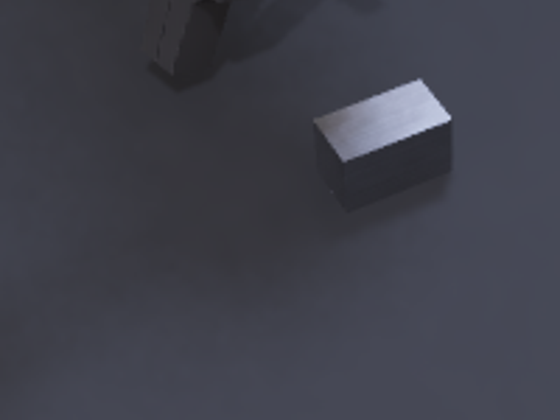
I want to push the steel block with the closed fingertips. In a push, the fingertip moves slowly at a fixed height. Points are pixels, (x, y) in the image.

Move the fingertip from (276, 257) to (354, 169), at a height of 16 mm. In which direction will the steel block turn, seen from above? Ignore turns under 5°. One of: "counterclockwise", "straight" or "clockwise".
straight
